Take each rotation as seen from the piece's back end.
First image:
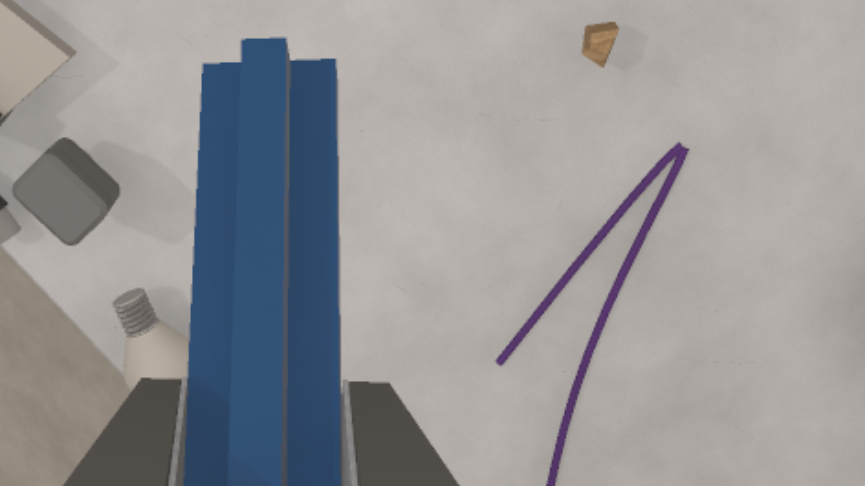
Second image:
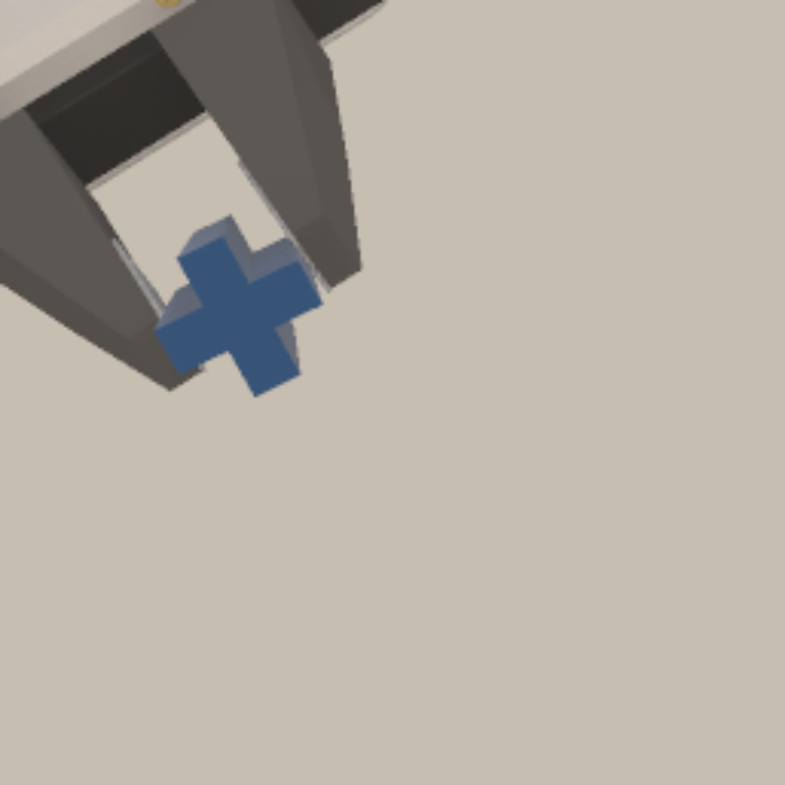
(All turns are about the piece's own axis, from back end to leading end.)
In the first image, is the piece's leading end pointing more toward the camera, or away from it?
away

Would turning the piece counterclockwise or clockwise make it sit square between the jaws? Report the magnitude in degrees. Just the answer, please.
clockwise, 6°
